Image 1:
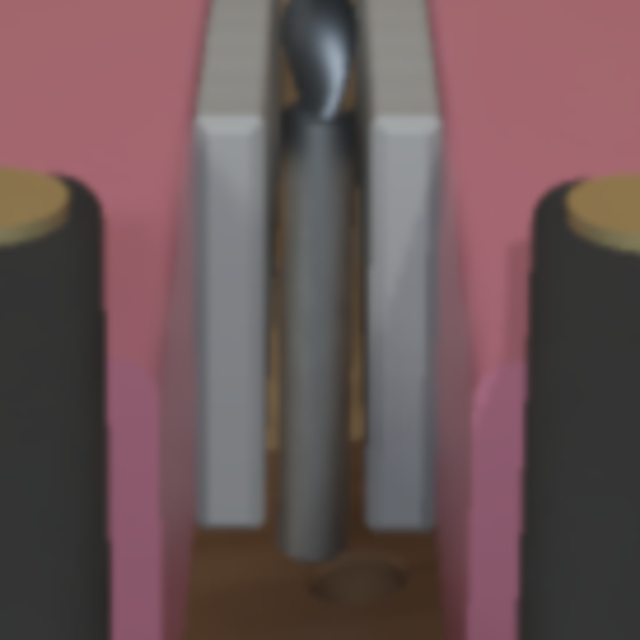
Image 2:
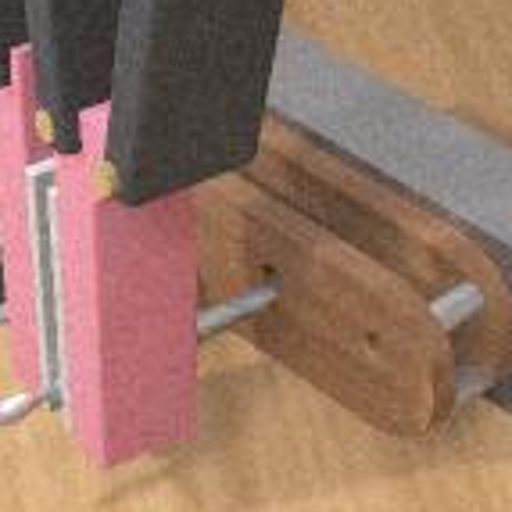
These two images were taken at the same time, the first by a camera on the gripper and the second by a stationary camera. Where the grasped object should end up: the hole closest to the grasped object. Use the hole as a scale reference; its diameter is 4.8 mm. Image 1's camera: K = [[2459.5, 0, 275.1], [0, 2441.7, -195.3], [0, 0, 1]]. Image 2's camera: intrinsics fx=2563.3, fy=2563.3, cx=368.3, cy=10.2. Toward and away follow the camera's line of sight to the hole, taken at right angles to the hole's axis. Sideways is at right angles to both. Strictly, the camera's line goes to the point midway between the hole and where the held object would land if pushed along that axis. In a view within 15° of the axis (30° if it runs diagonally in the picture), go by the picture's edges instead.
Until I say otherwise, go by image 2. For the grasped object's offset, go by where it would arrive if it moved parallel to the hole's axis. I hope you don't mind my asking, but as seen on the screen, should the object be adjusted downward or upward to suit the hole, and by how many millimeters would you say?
Upward, 1.8 mm
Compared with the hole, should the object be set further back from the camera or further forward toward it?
Further back
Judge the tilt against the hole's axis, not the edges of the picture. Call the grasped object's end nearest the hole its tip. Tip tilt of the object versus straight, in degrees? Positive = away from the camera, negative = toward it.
-6°
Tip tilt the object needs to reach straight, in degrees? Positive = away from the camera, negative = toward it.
+6°
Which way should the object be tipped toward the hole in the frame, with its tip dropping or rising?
rising
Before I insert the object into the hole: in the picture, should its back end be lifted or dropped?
Dropped
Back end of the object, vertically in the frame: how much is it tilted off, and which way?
7°, up
